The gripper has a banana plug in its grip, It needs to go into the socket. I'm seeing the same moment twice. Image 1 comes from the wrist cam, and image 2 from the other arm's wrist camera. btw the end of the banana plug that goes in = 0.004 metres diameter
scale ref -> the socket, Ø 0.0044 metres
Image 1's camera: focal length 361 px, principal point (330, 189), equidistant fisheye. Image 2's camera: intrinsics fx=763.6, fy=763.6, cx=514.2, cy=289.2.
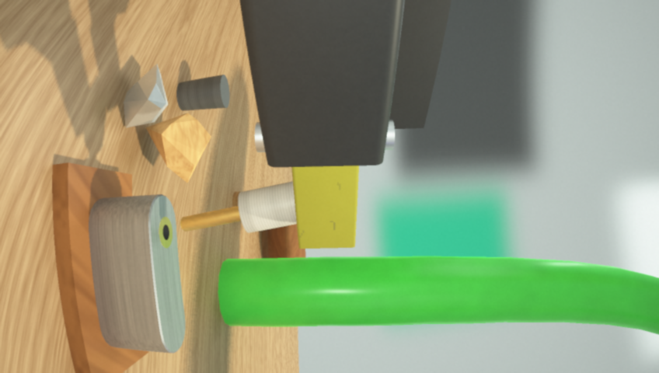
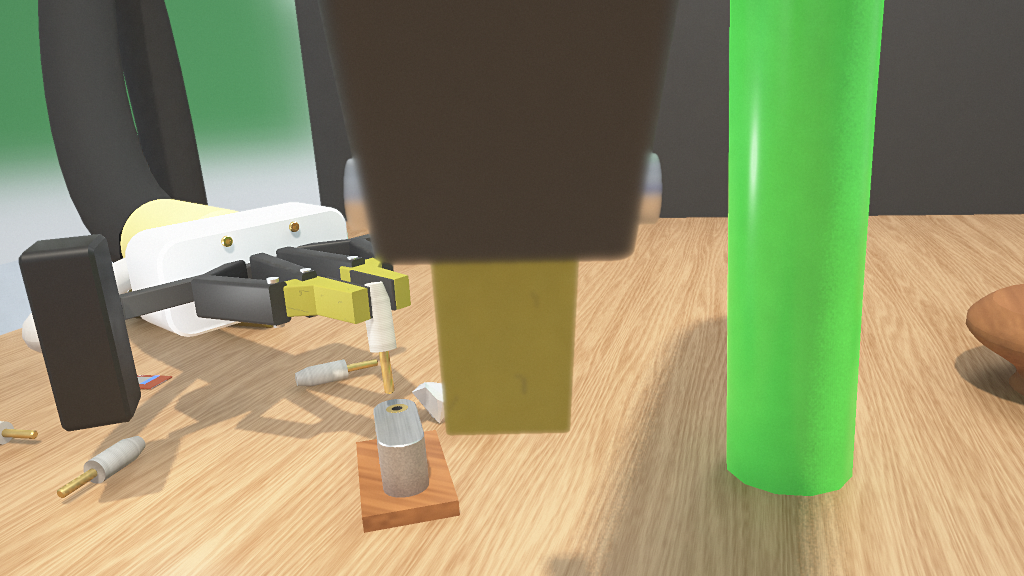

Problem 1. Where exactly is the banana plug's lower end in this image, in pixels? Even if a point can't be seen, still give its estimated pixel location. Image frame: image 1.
(182, 224)
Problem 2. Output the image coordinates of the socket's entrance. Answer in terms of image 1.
(165, 232)
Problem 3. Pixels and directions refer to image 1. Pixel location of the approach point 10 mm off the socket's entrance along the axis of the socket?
(198, 231)
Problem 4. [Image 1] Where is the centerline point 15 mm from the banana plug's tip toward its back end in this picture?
(233, 214)
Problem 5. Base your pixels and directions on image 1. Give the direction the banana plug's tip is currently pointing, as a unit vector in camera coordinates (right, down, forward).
[-0.98, 0.20, 0.02]
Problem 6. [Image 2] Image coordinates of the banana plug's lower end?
(389, 392)
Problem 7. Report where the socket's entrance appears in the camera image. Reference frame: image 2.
(397, 408)
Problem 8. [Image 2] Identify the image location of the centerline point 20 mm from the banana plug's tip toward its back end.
(382, 344)
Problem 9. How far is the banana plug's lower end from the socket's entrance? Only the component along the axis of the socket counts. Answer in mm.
6 mm
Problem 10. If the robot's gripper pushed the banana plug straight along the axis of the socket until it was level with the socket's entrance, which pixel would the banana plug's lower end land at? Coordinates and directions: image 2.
(391, 407)
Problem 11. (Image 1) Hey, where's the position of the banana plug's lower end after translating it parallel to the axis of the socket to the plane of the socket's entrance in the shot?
(162, 225)
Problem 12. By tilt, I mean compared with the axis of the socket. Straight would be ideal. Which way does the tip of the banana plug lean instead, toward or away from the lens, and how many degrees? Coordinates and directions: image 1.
Away from the lens, 2°
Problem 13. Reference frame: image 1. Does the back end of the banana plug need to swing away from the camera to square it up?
Yes
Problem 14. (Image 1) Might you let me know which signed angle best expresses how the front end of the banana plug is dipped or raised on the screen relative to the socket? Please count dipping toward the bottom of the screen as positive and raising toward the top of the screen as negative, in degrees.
+8°
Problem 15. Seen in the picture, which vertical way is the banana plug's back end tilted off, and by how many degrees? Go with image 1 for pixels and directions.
Up, 8°
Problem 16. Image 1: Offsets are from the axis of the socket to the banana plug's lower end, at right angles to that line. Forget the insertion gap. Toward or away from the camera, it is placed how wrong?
Too much toward the camera
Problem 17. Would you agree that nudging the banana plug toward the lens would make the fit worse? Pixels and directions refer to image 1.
Yes
